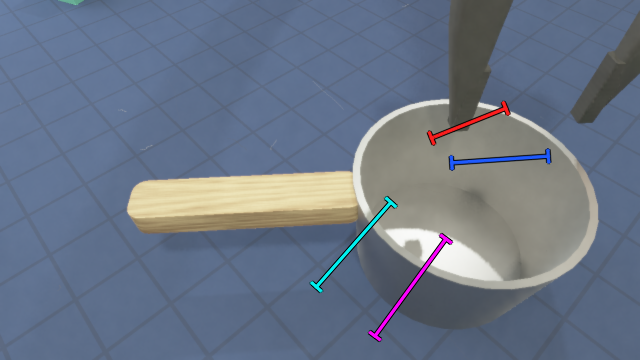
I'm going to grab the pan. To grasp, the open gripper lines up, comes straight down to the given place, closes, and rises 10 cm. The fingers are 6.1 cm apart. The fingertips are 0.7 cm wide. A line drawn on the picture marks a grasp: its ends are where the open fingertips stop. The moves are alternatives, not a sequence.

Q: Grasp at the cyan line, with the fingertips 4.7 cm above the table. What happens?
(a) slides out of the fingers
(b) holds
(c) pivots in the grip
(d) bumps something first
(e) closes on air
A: c

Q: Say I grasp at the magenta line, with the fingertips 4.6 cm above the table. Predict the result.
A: It's held firmly, and lifts cleanly.
